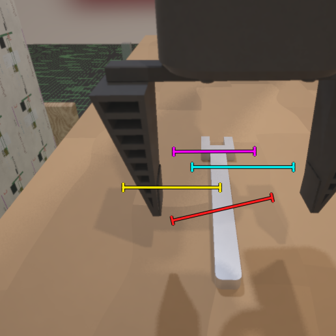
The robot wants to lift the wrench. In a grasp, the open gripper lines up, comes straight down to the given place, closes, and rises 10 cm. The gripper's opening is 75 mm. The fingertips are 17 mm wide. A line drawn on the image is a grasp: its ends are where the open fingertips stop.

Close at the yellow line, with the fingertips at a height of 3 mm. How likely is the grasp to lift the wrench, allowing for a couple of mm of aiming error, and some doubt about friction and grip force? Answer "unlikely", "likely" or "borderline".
unlikely
